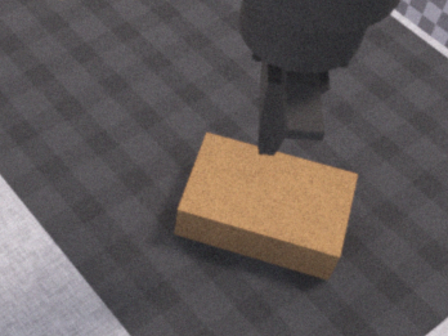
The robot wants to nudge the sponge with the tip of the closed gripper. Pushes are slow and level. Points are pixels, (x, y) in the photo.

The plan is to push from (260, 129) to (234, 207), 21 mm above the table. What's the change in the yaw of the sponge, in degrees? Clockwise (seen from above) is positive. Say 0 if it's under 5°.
-37
